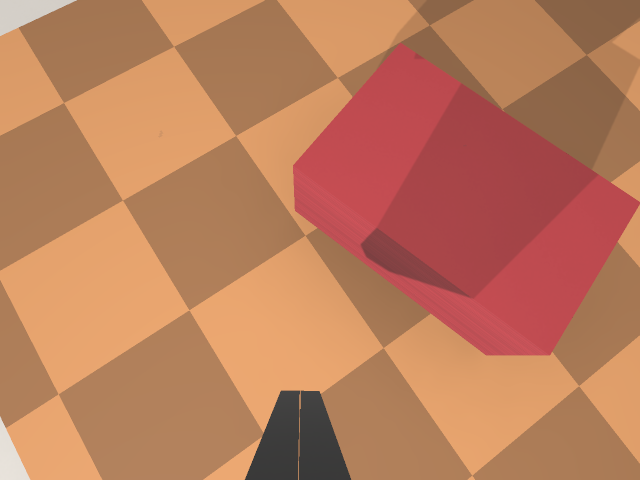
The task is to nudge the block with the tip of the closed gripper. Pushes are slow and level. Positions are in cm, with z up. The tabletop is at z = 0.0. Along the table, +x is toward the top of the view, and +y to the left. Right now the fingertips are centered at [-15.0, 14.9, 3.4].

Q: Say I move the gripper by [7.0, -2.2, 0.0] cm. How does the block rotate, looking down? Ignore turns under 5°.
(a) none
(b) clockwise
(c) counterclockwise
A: b

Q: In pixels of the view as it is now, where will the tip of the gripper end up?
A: [377, 144]

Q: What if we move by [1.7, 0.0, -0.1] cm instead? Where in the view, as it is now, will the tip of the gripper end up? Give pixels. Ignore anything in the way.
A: [300, 334]

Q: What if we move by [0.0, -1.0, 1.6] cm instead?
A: [347, 412]

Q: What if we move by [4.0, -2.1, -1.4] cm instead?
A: [371, 258]
